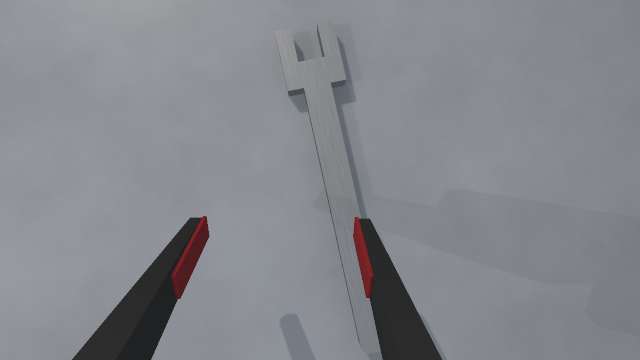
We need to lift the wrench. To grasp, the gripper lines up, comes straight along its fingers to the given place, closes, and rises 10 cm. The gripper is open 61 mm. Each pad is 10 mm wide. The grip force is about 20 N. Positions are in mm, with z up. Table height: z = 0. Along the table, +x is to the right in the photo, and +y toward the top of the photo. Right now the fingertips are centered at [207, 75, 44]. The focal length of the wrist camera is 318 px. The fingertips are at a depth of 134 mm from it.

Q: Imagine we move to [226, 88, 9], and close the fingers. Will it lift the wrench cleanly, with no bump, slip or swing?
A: Yes

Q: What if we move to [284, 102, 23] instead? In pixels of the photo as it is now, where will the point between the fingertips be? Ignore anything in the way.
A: [438, 167]
